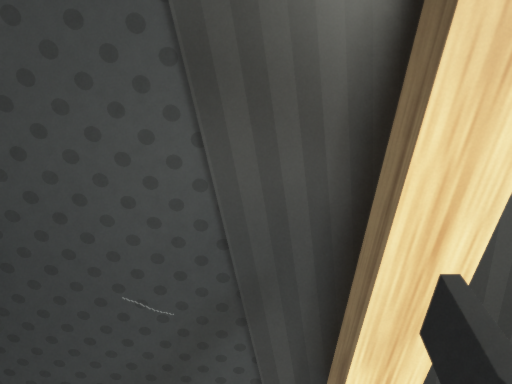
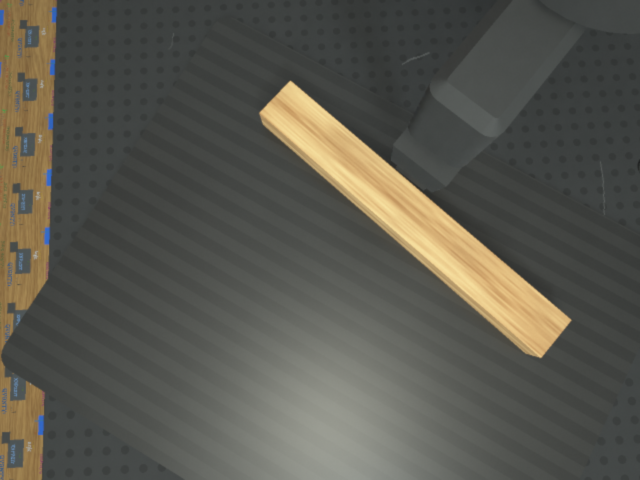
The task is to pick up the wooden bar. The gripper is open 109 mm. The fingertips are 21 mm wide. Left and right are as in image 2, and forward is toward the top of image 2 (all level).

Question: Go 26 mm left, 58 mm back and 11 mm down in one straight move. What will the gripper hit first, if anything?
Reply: Nothing
